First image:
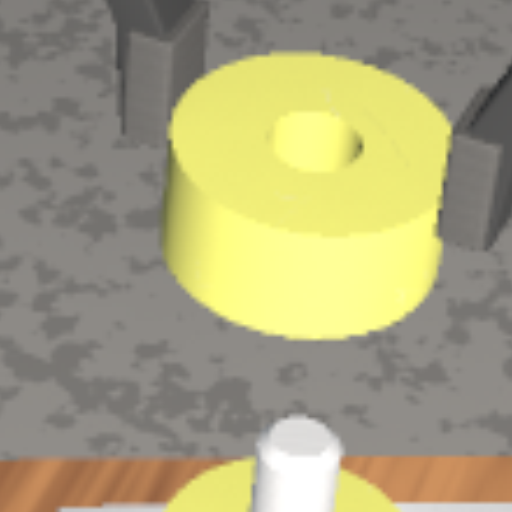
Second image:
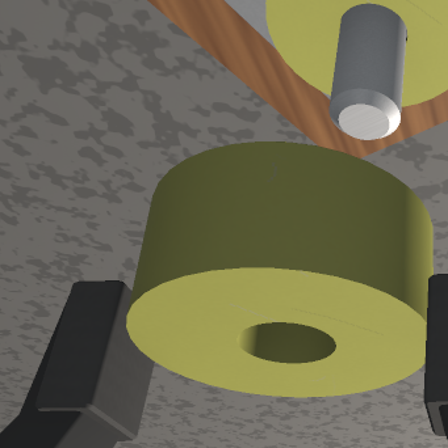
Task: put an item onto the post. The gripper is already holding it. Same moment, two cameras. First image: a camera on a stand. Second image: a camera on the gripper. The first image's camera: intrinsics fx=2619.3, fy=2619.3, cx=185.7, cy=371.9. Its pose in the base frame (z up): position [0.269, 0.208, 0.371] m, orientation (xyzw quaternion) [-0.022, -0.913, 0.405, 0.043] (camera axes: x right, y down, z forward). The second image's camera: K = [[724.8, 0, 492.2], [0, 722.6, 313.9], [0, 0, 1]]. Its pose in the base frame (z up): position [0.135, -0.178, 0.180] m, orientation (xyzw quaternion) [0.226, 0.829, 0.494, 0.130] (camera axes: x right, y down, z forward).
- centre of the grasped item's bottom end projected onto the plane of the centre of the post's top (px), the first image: (282, 392)
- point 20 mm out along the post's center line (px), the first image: (311, 345)
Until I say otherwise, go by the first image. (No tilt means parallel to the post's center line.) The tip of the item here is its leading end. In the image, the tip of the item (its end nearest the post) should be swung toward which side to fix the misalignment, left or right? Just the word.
right
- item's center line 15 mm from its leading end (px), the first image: (310, 170)
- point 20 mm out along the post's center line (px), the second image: (355, 204)
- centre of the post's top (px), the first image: (300, 437)
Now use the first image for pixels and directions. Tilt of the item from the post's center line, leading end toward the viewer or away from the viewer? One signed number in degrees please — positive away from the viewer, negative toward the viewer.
1
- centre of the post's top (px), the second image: (364, 122)
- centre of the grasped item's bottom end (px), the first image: (299, 244)
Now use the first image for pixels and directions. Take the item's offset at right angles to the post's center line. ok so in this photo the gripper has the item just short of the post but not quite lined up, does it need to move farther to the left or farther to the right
farther to the right
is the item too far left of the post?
yes
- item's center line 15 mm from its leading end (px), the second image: (290, 310)
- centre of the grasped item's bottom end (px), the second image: (298, 230)
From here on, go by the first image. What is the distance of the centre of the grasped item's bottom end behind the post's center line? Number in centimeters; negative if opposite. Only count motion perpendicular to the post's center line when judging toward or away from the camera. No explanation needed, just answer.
1.04
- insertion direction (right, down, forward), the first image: [-0.06, 0.74, 0.67]
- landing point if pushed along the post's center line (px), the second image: (318, 90)
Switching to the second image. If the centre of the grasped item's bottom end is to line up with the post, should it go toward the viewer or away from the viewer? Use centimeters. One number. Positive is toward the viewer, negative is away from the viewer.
-0.63
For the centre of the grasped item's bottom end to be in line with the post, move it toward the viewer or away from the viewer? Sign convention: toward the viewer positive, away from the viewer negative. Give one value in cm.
-0.63
